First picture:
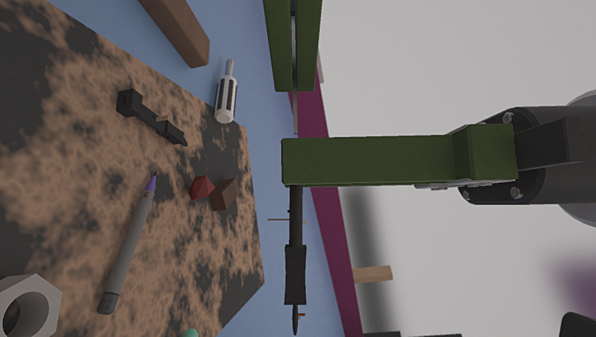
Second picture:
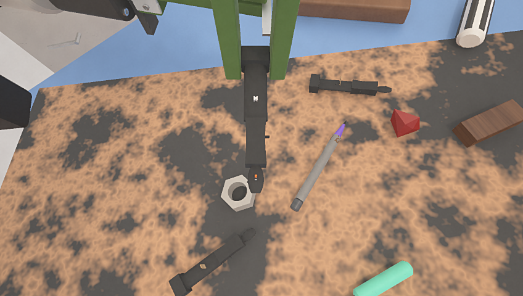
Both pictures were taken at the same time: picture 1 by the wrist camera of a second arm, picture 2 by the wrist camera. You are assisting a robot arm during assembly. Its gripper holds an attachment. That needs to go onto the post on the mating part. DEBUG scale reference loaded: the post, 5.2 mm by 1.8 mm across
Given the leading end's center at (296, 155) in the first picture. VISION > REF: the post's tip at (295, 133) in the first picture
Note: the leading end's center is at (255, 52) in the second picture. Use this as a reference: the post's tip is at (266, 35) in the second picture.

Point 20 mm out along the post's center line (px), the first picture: (296, 175)
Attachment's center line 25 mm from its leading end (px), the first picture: (295, 211)
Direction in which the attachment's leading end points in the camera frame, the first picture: [0.01, -0.99, 0.11]
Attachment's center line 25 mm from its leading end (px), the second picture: (255, 94)
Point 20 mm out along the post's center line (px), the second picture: (267, 66)
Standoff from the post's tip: 0.011 m
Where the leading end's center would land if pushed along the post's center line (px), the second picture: (255, 34)
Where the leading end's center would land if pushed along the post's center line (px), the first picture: (295, 130)
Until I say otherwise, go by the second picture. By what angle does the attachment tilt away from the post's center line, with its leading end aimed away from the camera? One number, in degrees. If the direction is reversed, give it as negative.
-2
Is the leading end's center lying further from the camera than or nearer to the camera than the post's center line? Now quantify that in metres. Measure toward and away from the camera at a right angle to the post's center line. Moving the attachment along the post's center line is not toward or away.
0.000 m
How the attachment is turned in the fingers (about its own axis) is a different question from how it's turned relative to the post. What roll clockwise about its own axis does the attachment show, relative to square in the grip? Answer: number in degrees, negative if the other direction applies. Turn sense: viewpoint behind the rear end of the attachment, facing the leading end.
0
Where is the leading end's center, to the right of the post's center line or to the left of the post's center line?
Left
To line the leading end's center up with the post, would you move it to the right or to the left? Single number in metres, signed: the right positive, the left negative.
0.006
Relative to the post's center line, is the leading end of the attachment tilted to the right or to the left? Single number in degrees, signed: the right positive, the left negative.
0
